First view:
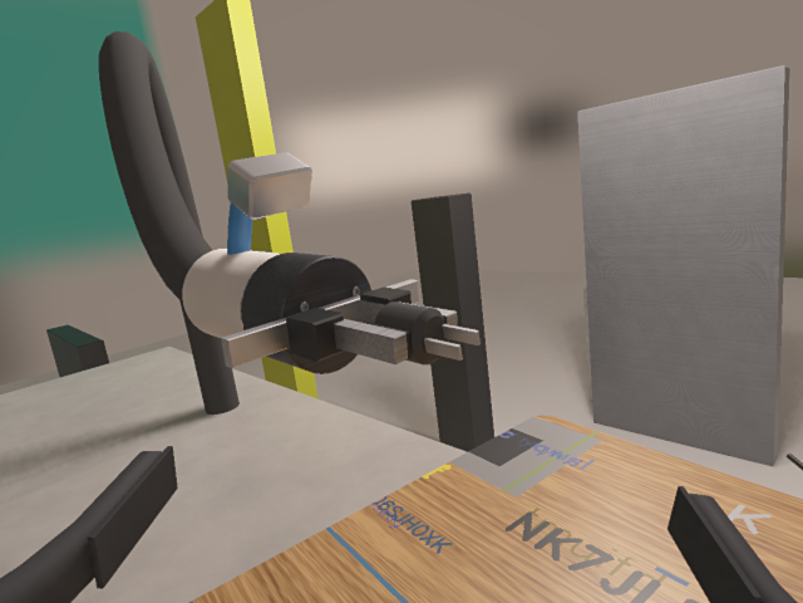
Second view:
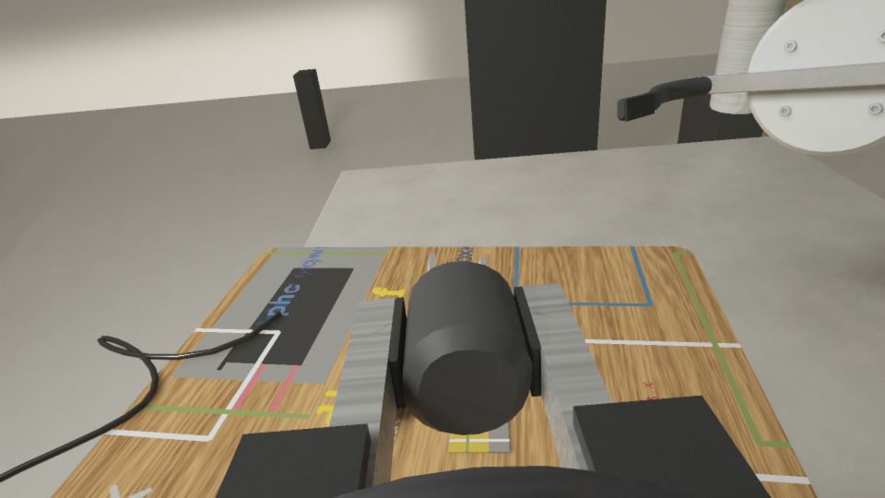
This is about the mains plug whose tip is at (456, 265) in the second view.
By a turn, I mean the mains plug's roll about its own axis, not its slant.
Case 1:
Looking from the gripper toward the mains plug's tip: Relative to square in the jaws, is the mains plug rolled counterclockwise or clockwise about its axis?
clockwise

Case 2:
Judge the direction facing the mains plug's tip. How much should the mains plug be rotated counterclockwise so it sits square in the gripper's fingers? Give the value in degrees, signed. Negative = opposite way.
-11
